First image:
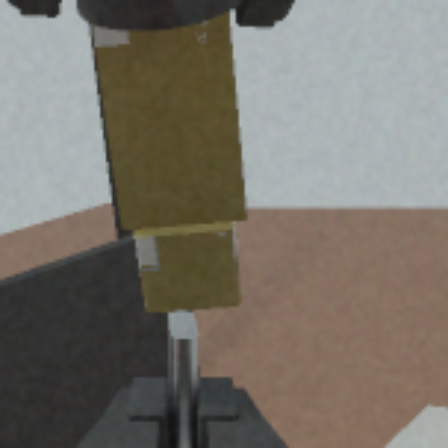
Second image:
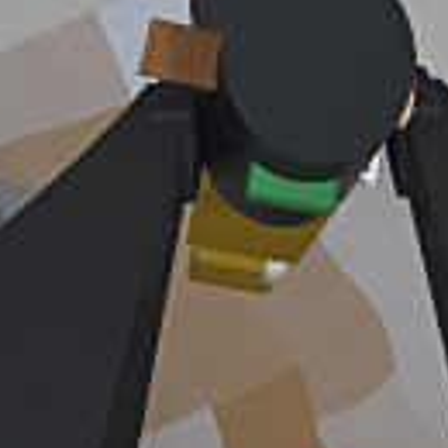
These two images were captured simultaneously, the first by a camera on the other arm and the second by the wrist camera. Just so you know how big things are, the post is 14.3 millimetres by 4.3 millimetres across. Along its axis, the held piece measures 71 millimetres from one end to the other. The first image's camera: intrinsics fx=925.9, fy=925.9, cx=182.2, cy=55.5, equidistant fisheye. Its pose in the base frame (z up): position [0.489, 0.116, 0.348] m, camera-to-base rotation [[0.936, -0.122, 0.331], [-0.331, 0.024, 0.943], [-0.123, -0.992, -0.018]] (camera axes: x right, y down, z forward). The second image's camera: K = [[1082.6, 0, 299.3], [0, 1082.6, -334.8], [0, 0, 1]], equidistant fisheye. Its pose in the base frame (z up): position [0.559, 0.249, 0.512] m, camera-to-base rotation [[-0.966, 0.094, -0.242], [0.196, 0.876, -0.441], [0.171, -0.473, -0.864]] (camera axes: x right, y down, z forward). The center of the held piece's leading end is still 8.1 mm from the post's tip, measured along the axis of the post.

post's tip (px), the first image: (182, 324)
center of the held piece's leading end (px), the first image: (193, 266)
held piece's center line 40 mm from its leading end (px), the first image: (167, 37)
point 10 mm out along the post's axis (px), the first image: (183, 264)
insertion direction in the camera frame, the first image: [0.00, 1.00, 0.03]
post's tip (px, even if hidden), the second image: (252, 196)
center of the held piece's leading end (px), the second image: (238, 225)
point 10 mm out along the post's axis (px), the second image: (253, 194)
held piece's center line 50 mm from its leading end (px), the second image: (289, 119)
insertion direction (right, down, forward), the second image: [-0.05, 0.50, 0.86]
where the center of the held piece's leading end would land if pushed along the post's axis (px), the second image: (238, 225)
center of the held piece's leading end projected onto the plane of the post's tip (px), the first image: (193, 313)
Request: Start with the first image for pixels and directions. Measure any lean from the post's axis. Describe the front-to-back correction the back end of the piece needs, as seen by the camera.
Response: Leaning away from the camera
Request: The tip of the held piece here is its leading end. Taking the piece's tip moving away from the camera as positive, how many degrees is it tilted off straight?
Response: 19°
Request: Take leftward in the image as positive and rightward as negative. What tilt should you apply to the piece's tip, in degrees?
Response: 6°
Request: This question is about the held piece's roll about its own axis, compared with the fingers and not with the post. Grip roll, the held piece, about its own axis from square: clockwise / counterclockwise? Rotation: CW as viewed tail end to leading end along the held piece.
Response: clockwise
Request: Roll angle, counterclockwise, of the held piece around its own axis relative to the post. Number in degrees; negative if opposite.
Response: -4
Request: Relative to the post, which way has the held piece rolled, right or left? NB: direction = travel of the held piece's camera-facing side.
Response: left
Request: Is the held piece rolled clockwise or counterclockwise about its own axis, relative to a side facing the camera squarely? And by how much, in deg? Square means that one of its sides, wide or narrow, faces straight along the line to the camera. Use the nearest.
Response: clockwise, 4 degrees
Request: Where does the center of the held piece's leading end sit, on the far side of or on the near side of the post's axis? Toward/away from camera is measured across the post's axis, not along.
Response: far side
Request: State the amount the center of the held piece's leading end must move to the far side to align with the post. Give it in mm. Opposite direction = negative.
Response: -6.1
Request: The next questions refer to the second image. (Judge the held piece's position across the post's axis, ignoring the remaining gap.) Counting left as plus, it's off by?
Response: 2.6 mm
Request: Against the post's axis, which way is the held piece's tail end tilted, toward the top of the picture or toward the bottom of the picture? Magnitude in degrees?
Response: up, 18 degrees
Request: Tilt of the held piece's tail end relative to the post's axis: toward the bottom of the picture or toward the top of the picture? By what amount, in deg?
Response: up, 18 degrees
